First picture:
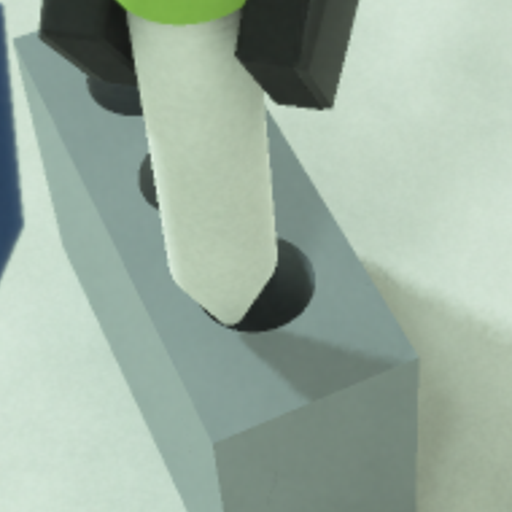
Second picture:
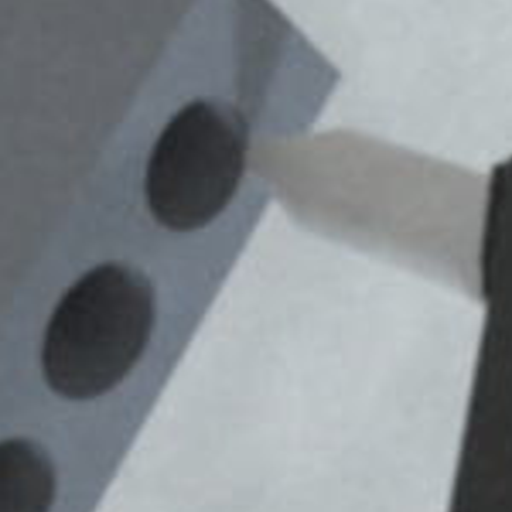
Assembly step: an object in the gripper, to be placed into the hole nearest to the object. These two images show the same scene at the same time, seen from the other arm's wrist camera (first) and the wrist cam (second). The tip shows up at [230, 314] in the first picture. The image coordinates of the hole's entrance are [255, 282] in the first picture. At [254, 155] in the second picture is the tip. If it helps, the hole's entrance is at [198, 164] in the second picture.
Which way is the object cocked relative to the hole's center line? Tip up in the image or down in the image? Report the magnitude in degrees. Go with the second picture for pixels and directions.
0°

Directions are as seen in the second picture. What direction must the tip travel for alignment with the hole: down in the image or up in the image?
Down

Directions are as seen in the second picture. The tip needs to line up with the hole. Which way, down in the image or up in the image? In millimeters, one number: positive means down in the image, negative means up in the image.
3

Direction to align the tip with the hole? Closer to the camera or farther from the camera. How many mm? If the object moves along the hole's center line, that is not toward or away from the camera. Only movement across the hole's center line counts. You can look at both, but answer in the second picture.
6 mm closer
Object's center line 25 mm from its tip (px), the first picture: [214, 186]
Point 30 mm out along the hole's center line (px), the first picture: [239, 127]
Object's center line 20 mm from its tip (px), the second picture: [393, 206]
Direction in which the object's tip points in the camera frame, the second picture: [-0.85, -0.25, 0.47]
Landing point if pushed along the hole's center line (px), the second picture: [242, 151]
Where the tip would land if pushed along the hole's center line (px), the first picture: [231, 322]
